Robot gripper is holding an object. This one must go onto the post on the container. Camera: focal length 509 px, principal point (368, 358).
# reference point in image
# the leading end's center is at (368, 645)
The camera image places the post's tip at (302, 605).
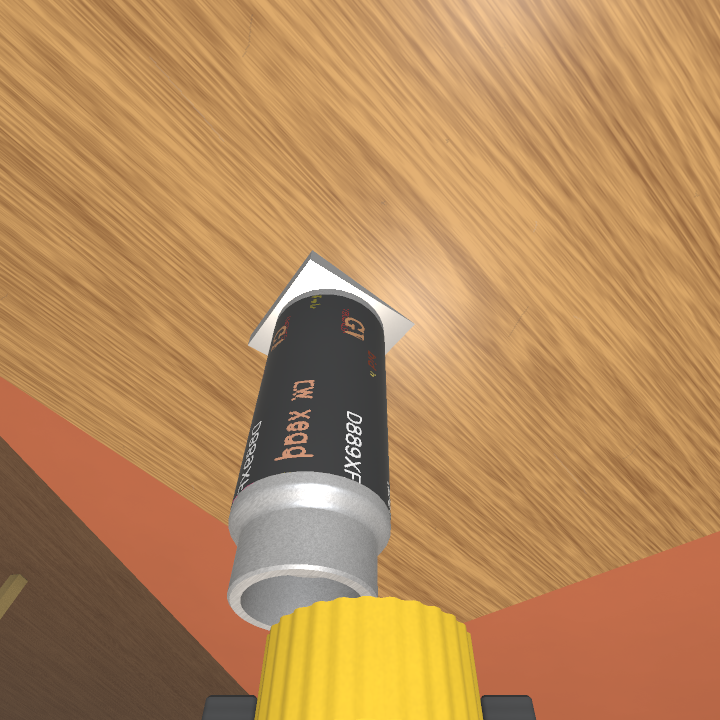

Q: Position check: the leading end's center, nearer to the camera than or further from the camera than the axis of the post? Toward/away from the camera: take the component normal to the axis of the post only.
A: nearer
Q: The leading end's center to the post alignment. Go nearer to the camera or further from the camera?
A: further
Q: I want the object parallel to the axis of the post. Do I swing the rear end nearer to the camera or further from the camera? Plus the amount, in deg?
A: 1° further
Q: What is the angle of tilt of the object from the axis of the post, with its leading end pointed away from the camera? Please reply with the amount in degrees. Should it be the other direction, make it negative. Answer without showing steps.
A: 1
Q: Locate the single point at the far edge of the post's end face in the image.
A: (303, 635)
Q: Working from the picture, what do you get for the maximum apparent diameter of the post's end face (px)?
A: 145
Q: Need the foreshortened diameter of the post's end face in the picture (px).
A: 66
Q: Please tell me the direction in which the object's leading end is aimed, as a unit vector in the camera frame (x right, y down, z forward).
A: [0.00, -0.63, 0.78]
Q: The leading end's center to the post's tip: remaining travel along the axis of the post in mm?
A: 12.2 mm
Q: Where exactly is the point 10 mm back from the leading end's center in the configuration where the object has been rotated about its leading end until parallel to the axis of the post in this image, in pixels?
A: (368, 701)
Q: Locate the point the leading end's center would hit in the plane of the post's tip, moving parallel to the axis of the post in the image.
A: (368, 586)
